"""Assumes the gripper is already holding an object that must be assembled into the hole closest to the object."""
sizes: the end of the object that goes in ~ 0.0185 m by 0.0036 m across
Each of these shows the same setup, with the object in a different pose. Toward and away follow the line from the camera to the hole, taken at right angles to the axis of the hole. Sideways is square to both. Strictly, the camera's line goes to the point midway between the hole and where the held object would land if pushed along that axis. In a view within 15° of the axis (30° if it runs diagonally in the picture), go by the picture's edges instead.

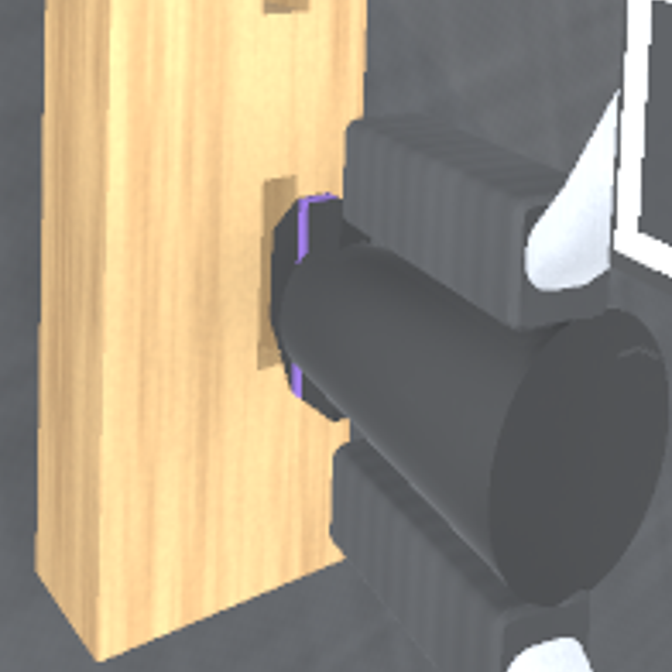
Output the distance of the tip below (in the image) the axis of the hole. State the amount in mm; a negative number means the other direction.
0.0
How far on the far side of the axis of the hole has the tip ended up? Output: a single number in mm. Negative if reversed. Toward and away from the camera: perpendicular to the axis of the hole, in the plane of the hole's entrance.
0.0
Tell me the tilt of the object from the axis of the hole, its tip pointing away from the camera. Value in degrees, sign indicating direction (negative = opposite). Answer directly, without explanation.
0
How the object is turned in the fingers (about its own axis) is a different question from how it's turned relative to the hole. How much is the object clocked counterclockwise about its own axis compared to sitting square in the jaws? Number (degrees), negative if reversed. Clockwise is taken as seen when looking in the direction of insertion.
0
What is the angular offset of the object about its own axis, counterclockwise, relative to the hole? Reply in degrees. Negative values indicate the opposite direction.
0
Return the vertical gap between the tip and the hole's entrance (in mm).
0.1 mm

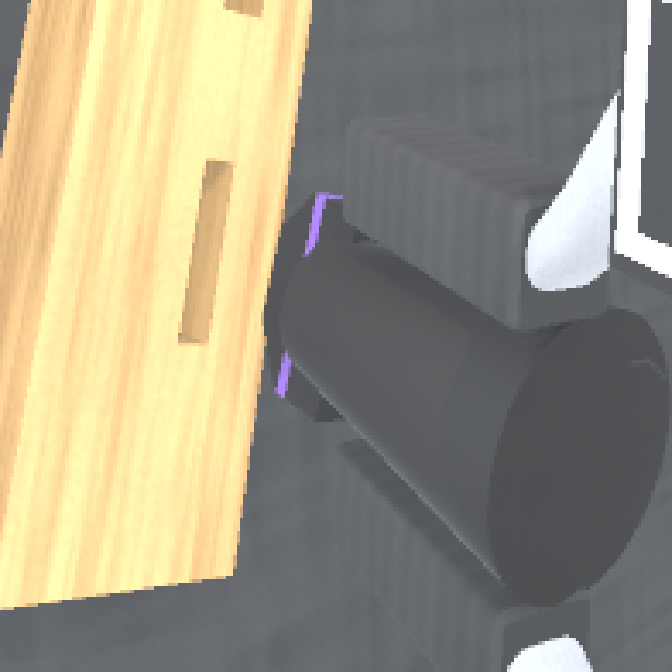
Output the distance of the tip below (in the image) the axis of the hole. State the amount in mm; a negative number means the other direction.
0.0
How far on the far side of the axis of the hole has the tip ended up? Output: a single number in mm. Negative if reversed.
0.0
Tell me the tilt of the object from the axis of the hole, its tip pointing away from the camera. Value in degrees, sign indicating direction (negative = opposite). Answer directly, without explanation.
2
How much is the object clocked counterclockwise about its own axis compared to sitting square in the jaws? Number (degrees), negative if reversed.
-13
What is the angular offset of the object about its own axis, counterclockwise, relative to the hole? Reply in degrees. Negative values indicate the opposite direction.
2
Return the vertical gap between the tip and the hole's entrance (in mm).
11.2 mm

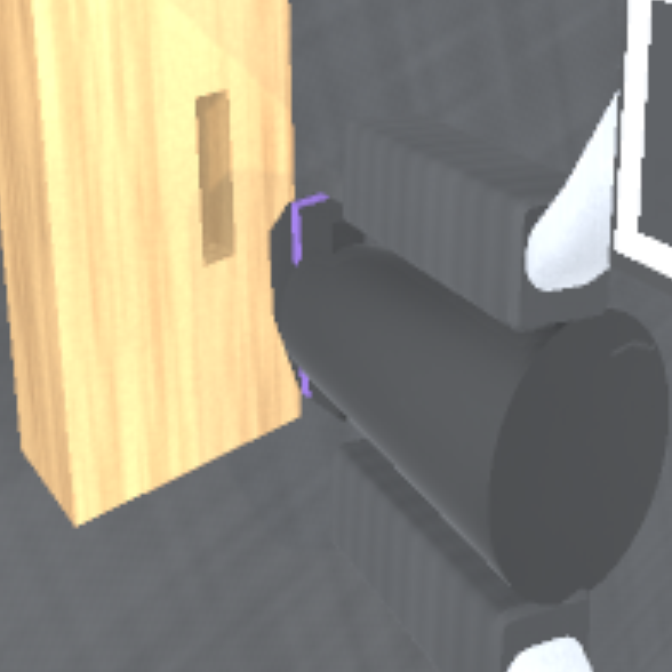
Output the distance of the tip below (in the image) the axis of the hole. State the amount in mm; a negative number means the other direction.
4.3
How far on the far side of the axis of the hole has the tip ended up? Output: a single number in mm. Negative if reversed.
4.2
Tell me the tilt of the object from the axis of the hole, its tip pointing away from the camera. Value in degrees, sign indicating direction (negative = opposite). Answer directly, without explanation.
3
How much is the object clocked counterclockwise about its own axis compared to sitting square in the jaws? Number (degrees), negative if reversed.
6
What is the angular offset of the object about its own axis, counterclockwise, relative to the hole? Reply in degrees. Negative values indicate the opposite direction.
-1
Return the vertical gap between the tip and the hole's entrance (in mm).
10.3 mm
